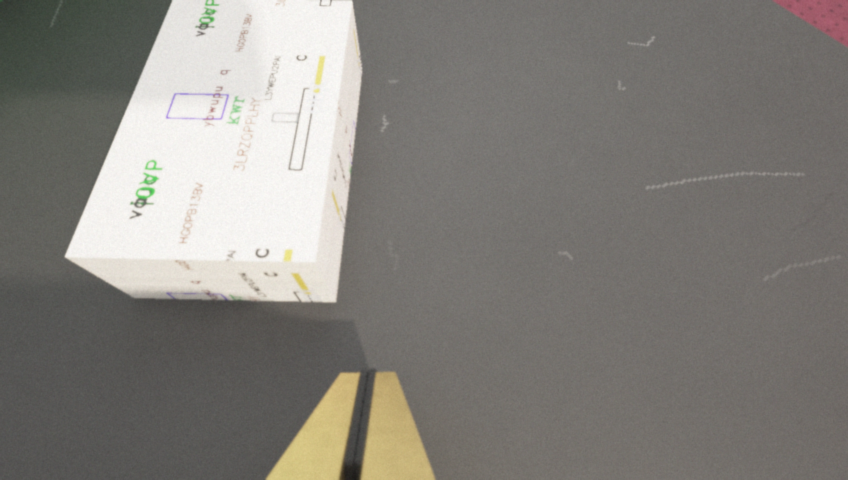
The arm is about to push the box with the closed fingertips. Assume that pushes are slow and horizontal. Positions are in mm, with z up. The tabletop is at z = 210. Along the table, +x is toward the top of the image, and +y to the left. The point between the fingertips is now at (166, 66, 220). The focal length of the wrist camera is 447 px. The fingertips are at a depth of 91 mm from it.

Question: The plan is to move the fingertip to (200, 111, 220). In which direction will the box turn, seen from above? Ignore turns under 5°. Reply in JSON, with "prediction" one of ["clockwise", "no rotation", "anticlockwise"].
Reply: {"prediction": "clockwise"}

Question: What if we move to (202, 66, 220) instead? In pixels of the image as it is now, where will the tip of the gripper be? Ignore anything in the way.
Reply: (378, 236)
